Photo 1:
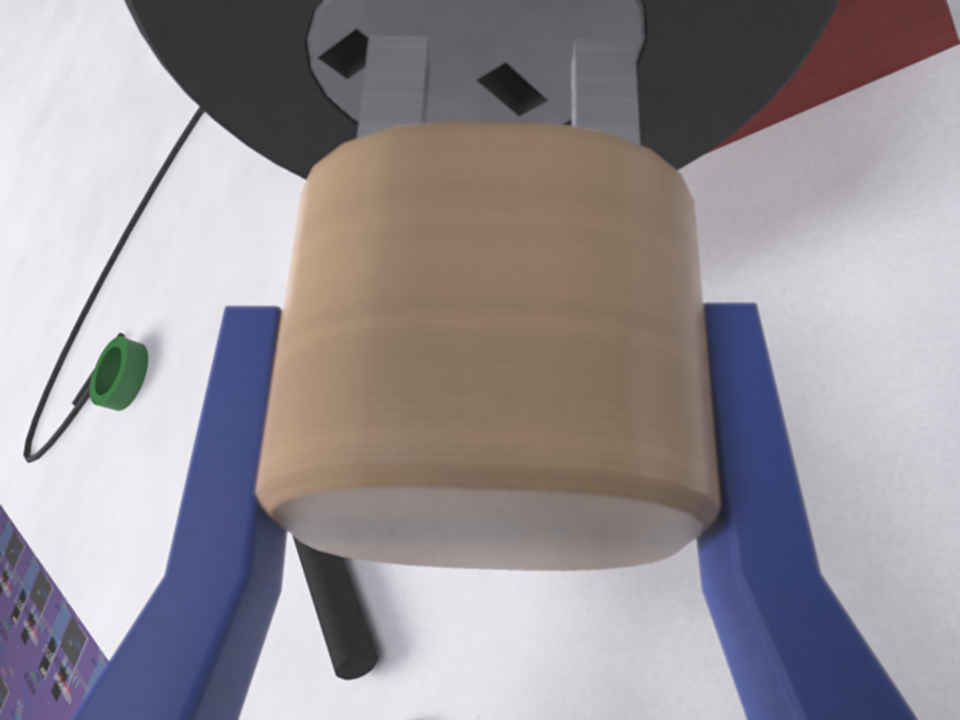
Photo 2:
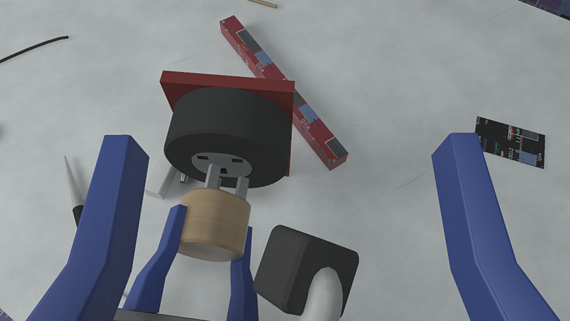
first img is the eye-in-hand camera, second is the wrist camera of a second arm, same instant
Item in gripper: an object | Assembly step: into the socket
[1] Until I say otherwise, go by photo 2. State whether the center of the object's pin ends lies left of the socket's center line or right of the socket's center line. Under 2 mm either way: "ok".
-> ok

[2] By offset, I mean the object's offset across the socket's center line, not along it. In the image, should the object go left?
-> Yes
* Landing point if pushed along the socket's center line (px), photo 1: (500, 76)
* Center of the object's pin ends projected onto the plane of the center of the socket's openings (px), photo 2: (223, 169)
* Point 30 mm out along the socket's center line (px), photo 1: (471, 278)
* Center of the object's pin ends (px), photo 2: (222, 175)

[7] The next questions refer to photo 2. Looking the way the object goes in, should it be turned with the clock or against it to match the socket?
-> Against it

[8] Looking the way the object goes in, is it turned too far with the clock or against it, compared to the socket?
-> With it
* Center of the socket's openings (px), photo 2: (221, 165)

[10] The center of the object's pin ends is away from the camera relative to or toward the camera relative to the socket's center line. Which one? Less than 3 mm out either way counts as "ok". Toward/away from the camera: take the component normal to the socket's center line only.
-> Away
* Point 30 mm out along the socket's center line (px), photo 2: (213, 209)
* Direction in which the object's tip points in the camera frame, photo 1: [0.04, -0.92, 0.39]
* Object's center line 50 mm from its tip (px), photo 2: (206, 250)

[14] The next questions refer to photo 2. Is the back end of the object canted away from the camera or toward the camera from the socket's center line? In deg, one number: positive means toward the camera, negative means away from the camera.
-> +1
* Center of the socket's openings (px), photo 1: (474, 56)
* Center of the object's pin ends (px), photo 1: (500, 107)
